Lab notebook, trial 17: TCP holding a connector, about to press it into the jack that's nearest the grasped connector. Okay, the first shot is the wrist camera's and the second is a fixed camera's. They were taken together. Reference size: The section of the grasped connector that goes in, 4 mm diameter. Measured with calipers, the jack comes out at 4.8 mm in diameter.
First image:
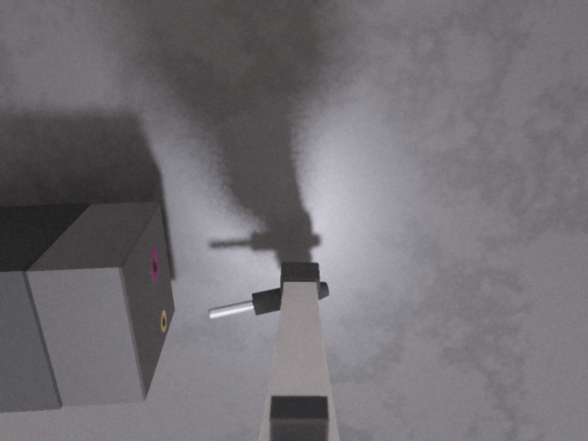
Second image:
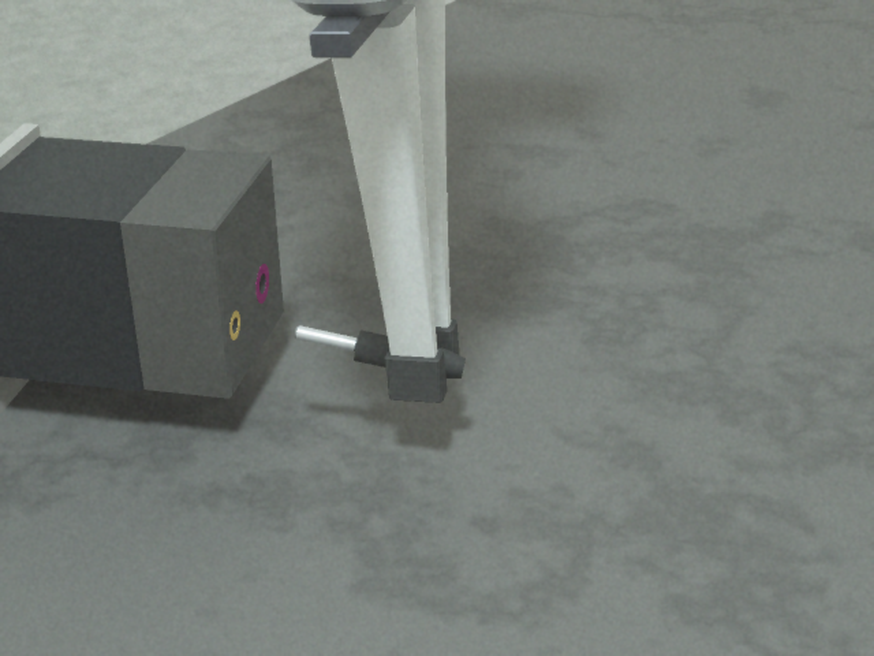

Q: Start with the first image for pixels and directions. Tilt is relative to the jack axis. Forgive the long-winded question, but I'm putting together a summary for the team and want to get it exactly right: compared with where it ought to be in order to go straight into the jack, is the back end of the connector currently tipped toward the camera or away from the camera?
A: Away
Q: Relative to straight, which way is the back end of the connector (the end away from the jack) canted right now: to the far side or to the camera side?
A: Far side
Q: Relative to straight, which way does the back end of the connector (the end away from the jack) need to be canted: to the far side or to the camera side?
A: Camera side
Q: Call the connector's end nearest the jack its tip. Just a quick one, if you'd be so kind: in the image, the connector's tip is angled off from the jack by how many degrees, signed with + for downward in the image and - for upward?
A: +9°
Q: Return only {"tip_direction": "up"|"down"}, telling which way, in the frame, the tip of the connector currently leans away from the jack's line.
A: {"tip_direction": "down"}
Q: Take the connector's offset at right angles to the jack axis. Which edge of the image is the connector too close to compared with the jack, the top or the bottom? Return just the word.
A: top
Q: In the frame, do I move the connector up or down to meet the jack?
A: down
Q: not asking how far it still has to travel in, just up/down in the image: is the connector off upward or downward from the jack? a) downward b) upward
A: b
